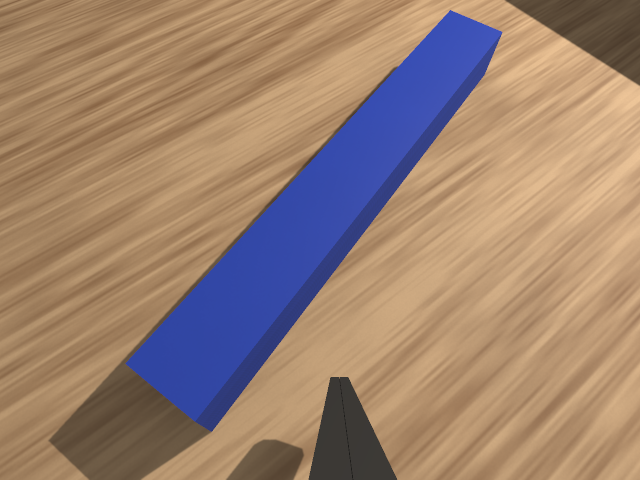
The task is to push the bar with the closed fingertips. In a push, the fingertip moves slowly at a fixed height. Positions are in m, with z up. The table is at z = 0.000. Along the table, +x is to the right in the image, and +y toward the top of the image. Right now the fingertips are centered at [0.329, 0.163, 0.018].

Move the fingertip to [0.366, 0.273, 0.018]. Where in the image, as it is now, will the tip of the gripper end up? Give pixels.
[414, 146]

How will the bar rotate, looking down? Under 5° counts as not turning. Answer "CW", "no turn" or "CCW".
no turn
